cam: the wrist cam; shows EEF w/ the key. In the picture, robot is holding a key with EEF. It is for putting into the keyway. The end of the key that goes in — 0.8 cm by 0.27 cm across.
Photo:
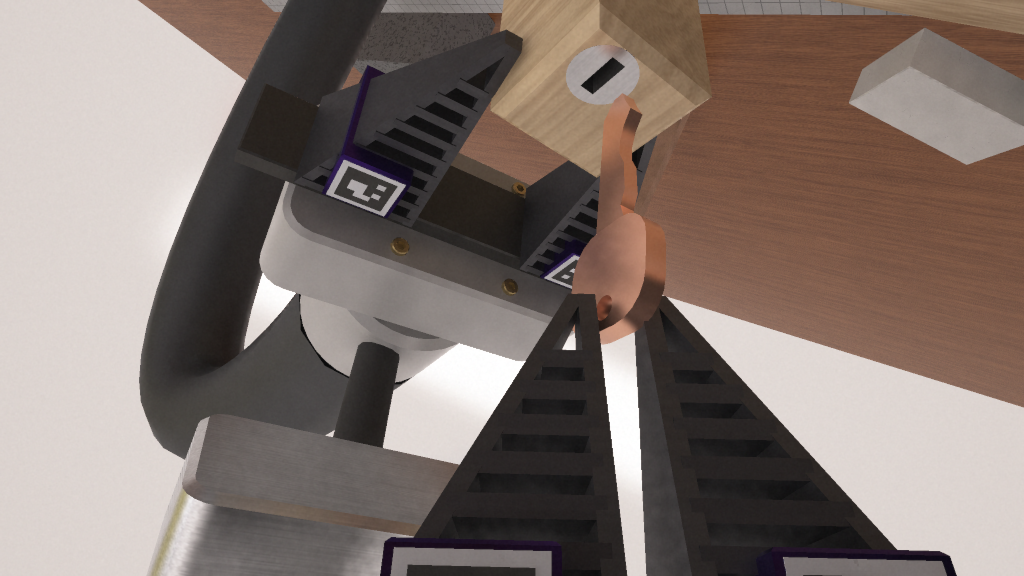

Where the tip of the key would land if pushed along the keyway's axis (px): [622, 73]
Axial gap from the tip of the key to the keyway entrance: 7.3 mm
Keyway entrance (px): [602, 76]
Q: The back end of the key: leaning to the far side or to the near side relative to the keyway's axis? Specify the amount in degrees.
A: Far side, 2 deg
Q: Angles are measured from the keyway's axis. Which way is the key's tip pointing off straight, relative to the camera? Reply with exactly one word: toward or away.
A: toward
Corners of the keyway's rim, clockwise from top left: [580, 85], [612, 56], [625, 66], [592, 94]
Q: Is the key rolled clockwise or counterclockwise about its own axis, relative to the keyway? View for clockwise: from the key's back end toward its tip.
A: Counterclockwise
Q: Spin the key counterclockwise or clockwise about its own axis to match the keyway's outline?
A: Clockwise
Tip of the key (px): [623, 100]
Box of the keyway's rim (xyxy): [580, 56, 625, 94]
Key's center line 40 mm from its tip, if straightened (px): [630, 285]
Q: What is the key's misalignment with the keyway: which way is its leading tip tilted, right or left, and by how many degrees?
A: Right, 3 degrees
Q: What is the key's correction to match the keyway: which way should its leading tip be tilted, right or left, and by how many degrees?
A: Left, 3 degrees
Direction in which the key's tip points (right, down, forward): [0.12, -0.88, 0.47]
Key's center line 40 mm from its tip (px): [614, 290]
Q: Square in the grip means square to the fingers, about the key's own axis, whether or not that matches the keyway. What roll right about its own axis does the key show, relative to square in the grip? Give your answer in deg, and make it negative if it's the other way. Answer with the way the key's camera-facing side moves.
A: 29
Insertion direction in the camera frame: [0.07, -0.86, 0.51]
